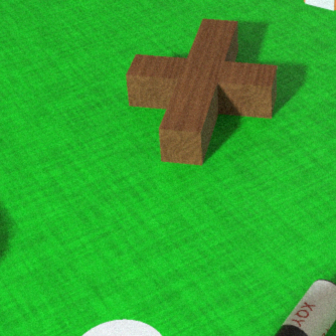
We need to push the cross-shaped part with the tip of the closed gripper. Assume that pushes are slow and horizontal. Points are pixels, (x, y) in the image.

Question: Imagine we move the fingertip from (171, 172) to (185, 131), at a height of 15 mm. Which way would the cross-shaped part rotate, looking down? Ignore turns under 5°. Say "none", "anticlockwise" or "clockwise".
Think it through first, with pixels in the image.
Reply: In the image, it goes mostly up.
The center of mass is at (202, 85).
The push's line passes through the center of mass.
Pushing up, through the center of mass, slides it with almost no turn.
Answer: none
